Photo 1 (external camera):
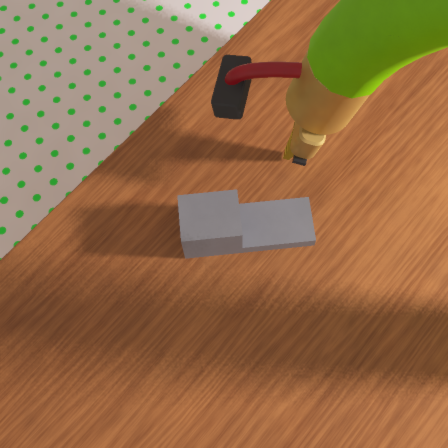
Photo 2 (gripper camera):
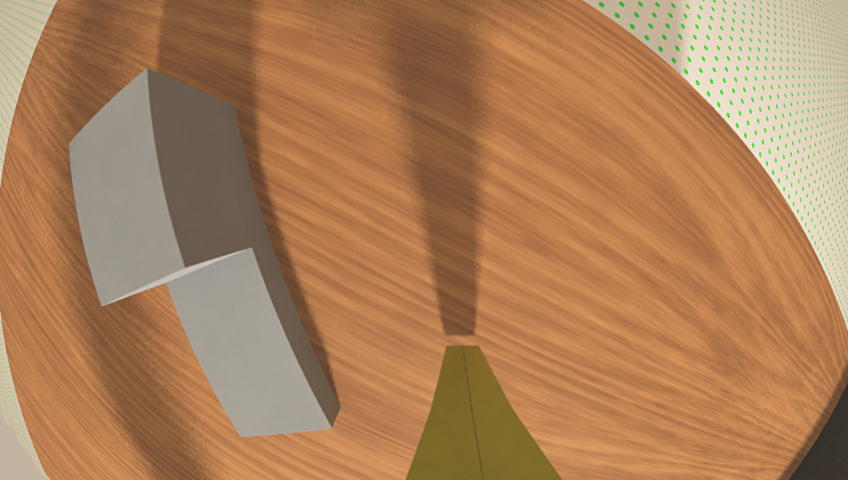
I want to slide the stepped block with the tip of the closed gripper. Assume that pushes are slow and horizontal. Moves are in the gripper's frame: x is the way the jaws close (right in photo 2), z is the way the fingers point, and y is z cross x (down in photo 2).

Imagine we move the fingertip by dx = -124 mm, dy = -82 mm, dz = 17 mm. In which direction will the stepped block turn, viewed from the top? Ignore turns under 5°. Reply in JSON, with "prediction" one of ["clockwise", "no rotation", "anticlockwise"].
{"prediction": "anticlockwise"}

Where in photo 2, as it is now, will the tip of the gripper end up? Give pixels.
(180, 152)

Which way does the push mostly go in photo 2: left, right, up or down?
left
